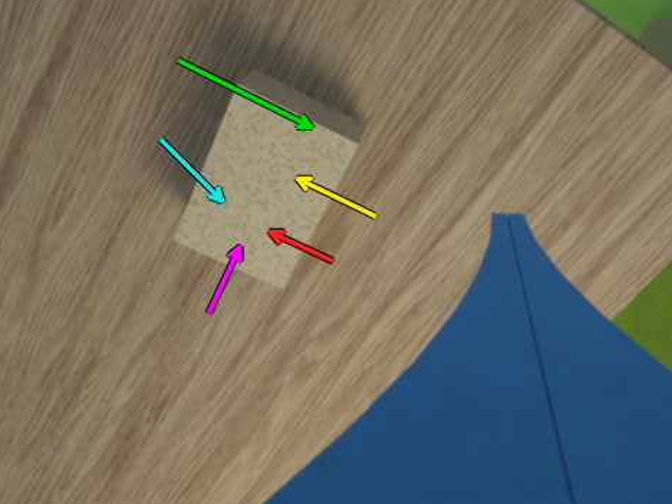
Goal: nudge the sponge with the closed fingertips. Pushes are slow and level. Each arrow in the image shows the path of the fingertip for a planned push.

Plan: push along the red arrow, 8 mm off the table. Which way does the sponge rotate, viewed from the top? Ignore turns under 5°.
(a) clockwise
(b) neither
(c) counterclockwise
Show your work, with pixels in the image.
The push goes from [331, 260] to [270, 232].
In the image, it goes mostly left.
The center of mass is at [269, 183]. Projected to the push's height, it's at [272, 178].
The push's line passes below the center of mass.
Pushing left, below the center of mass, turns it clockwise.
Answer: a
